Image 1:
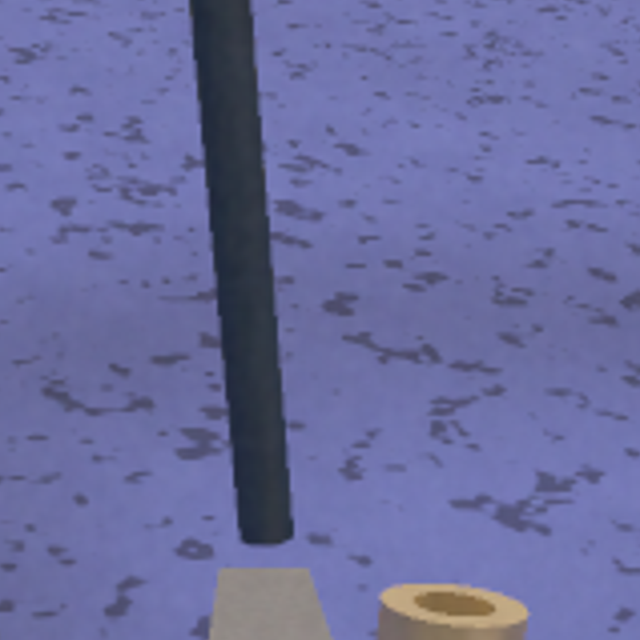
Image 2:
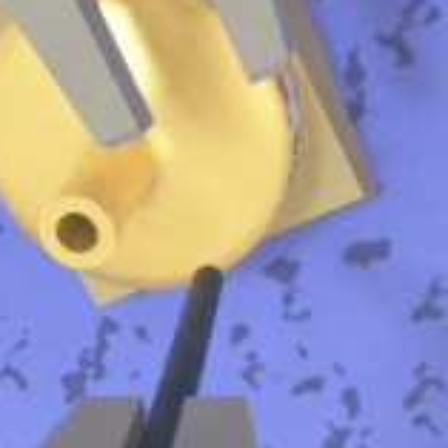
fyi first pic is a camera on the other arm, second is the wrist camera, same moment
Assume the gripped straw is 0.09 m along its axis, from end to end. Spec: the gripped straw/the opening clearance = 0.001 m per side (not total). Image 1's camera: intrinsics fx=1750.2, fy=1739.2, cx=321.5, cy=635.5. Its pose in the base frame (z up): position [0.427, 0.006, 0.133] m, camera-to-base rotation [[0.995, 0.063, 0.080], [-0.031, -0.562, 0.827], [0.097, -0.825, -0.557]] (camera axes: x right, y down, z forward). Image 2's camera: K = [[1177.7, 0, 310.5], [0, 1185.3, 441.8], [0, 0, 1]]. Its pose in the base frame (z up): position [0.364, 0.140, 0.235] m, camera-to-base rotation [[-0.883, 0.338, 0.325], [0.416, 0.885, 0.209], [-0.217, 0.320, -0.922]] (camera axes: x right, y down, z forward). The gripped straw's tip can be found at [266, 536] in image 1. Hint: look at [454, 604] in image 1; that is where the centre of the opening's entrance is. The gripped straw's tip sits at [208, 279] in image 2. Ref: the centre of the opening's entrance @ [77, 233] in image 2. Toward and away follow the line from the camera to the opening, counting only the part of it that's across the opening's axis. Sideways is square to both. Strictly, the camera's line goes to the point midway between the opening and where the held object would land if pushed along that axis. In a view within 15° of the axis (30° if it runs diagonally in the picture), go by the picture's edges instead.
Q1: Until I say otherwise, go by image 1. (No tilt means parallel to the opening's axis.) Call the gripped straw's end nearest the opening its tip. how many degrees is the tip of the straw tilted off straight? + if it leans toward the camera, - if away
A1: -7°

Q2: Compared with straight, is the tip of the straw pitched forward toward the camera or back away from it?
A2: The tip is pitched back away from the camera.

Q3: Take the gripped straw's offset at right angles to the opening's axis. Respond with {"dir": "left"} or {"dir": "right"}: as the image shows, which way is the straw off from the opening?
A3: {"dir": "left"}

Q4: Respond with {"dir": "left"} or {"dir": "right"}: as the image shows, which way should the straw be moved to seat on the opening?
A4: {"dir": "right"}

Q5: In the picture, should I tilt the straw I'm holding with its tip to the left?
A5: Yes

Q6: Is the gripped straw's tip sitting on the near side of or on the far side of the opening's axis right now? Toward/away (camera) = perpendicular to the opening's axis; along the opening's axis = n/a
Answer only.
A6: far side

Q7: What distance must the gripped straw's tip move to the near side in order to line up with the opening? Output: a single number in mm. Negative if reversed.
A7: 14.7

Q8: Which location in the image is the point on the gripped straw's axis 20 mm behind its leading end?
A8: [248, 332]

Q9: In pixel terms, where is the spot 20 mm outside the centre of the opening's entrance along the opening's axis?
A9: [482, 378]

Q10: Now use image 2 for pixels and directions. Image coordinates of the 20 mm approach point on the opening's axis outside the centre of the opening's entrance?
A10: [42, 287]

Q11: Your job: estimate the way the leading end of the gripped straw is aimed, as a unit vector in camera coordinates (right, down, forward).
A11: [0.00, -0.41, 0.91]

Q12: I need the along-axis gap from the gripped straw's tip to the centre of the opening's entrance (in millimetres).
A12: 0.6

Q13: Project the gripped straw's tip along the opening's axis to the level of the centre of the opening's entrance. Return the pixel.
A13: [208, 278]

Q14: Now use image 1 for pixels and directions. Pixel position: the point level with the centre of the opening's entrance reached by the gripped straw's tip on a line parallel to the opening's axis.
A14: [266, 542]
